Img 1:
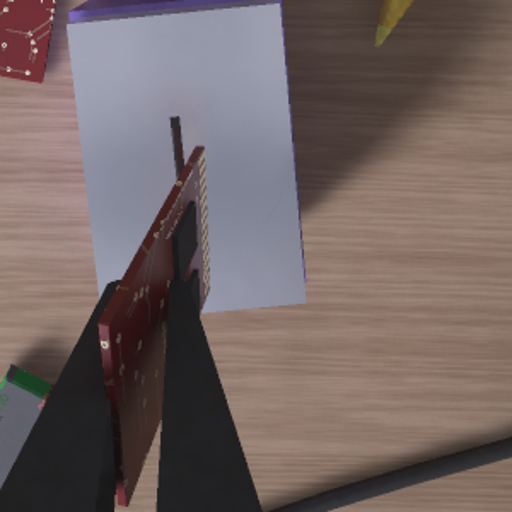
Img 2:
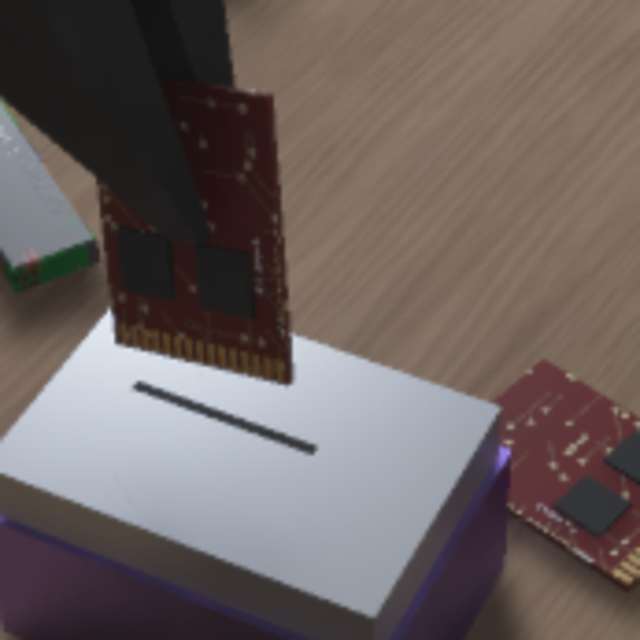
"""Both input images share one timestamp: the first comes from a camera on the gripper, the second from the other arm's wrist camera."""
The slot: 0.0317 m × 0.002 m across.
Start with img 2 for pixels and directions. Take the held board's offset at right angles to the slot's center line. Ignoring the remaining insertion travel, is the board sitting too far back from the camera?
No.

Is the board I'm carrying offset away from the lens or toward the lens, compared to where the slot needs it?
It's offset toward the lens.

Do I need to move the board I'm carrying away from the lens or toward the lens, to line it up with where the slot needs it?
I need to move it away from the lens.

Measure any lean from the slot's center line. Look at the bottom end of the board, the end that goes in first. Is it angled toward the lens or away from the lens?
toward

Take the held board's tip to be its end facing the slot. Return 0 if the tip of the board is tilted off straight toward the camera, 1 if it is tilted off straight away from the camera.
0

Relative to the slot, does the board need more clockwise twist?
No.

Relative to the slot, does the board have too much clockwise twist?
Yes.

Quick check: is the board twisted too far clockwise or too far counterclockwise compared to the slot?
clockwise

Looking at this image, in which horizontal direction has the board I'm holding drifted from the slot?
To the left.
